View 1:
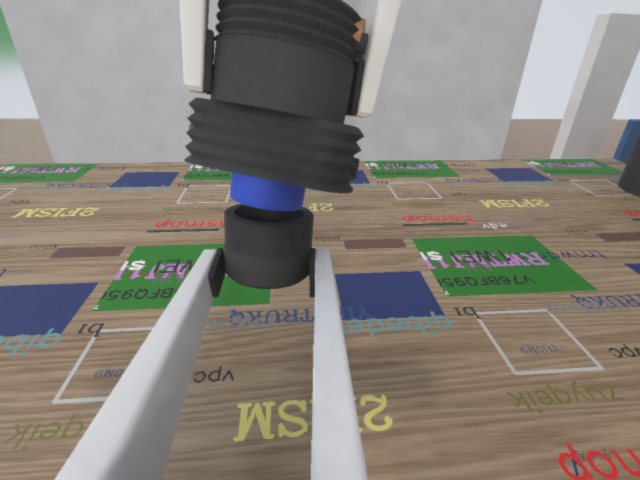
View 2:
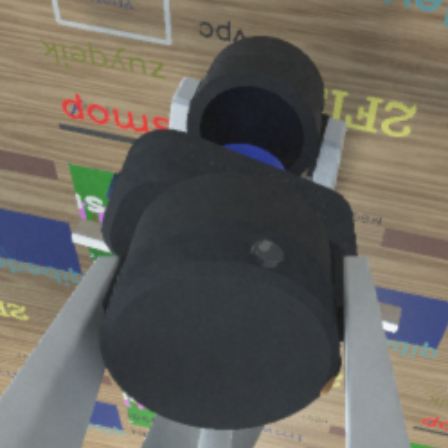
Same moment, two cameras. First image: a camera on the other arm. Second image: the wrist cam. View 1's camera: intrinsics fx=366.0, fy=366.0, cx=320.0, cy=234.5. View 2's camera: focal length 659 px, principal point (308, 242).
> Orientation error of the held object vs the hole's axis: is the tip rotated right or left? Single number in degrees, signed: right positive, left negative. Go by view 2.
-6
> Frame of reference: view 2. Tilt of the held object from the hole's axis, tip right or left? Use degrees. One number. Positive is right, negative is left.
-6
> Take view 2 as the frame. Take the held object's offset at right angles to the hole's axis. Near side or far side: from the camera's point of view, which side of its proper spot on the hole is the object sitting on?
Far side
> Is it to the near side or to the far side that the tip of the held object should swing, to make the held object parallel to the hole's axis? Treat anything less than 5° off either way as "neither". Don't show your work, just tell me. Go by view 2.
neither
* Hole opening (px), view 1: (269, 212)
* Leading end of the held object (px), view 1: (266, 201)
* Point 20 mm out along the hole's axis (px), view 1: (271, 157)
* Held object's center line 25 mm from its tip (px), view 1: (277, 125)
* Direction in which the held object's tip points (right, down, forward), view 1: [-0.18, 0.95, 0.26]
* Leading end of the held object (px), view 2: (240, 185)
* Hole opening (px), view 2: (251, 135)
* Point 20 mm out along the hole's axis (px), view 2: (236, 179)
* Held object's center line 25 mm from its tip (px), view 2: (233, 246)
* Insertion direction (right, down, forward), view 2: [0.10, -0.62, 0.78]
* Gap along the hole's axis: 6.5 mm
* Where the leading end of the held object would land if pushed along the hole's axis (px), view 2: (245, 171)
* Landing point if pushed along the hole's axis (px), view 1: (266, 220)
